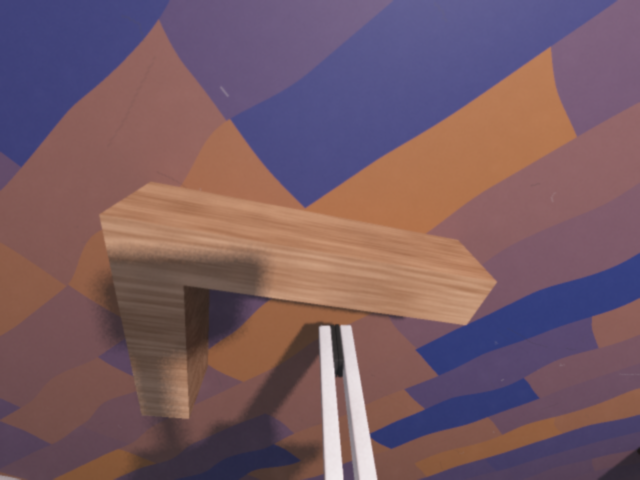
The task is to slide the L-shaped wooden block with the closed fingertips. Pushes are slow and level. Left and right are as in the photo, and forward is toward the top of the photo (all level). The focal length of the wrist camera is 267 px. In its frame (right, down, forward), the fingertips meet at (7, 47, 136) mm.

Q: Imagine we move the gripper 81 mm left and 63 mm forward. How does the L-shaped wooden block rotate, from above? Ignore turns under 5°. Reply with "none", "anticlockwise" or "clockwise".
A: none

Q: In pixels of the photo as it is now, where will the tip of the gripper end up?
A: (127, 224)

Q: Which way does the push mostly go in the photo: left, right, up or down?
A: left

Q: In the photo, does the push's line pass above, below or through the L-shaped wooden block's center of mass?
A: Through it

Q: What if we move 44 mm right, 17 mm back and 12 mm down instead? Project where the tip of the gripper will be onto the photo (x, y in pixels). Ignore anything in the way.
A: (407, 334)

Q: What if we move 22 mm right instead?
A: (376, 331)

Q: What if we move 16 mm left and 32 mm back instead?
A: (305, 371)

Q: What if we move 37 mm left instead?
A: (260, 334)
